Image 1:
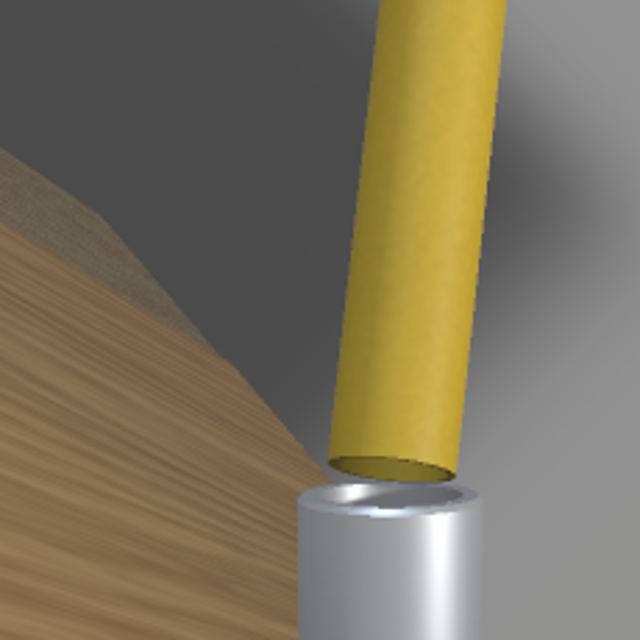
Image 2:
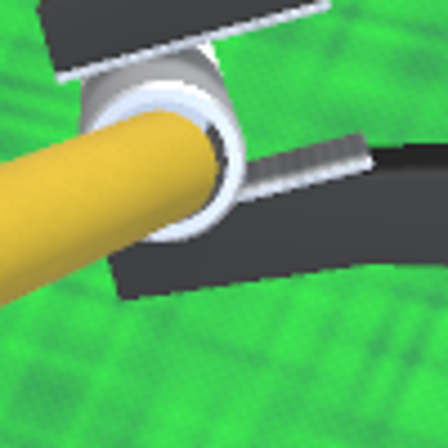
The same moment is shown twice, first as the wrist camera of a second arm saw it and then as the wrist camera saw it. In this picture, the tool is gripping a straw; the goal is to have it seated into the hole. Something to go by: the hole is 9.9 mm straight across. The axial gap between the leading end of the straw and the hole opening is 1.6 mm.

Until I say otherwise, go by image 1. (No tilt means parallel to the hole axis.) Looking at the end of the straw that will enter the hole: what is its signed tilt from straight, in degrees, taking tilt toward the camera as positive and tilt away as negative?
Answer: 18.7°

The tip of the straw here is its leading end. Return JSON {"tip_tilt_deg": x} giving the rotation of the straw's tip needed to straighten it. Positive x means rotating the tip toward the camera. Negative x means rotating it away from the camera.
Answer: {"tip_tilt_deg": -18.7}

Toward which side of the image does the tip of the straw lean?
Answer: Left

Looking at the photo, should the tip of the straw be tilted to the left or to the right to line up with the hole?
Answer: To the right.

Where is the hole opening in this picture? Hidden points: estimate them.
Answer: (390, 494)

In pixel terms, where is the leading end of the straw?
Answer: (391, 470)

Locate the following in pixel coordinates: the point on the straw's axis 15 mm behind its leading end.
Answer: (415, 255)

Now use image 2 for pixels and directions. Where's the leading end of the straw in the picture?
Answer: (159, 166)

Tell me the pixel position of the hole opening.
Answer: (161, 163)

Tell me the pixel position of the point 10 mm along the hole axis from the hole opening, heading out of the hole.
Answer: (164, 185)

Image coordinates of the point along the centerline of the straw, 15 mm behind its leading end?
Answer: (92, 195)

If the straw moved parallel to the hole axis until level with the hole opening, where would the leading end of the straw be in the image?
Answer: (159, 163)

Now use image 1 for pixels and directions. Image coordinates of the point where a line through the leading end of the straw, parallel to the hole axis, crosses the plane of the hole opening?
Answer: (391, 493)
